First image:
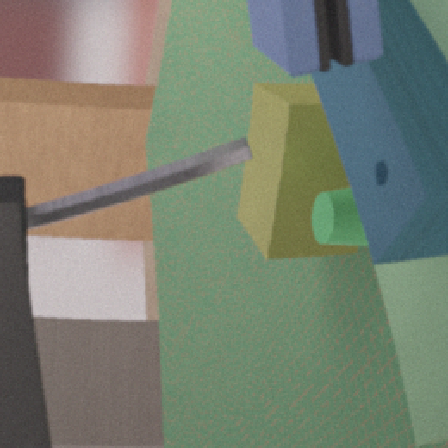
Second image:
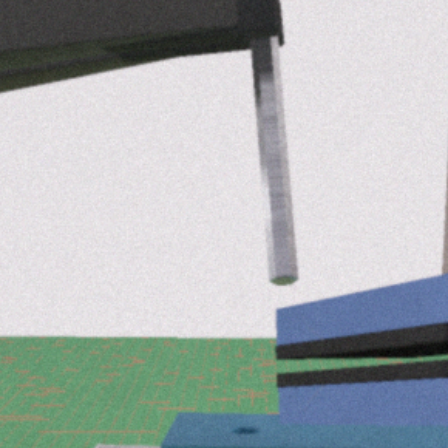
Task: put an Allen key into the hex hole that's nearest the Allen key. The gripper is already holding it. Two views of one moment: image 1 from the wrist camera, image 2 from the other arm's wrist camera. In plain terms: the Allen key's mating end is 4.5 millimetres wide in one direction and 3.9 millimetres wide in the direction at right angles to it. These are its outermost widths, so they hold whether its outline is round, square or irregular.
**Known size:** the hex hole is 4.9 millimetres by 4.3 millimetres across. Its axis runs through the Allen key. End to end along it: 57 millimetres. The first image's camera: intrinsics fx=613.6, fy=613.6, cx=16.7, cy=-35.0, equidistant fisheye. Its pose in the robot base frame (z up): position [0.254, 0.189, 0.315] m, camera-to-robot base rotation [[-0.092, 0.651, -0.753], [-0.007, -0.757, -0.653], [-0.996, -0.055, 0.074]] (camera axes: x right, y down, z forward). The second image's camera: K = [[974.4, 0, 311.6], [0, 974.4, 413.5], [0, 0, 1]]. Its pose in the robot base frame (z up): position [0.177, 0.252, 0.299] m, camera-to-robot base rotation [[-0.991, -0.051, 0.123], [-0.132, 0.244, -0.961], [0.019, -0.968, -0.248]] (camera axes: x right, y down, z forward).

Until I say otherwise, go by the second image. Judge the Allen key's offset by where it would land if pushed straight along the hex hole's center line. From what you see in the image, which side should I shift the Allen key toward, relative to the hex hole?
The left
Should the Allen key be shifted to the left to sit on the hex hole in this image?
Yes
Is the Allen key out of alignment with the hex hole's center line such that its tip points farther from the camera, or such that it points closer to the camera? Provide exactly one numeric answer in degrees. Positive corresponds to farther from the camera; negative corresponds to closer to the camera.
-25.7
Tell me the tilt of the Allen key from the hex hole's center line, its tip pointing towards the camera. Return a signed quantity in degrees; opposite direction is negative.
+25.7
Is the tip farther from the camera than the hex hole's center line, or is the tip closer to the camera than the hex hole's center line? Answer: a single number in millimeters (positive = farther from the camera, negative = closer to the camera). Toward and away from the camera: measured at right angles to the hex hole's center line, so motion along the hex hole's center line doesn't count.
-0.9
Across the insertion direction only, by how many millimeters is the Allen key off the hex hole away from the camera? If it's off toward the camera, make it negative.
-0.9 mm
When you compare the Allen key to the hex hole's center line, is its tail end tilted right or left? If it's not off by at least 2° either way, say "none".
left
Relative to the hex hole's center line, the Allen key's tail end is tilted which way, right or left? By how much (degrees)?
left, 4.7°
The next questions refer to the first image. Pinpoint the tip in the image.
x=249, y=147
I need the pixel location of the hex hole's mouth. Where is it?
x=380, y=173
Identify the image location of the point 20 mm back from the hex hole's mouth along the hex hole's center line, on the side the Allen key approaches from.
x=275, y=177
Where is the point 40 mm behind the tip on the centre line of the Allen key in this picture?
x=29, y=218
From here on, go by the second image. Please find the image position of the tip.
x=284, y=282
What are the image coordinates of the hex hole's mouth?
x=245, y=430
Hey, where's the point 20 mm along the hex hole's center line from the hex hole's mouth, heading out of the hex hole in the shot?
x=245, y=305
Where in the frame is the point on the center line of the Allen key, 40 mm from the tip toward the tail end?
x=264, y=44
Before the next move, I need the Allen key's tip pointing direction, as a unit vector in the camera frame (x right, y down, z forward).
[0.08, 0.98, -0.19]
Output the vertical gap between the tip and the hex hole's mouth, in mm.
23.7 mm
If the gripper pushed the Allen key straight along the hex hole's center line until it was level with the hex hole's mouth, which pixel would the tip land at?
x=282, y=432
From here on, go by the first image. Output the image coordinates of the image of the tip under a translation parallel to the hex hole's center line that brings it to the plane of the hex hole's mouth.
x=372, y=145
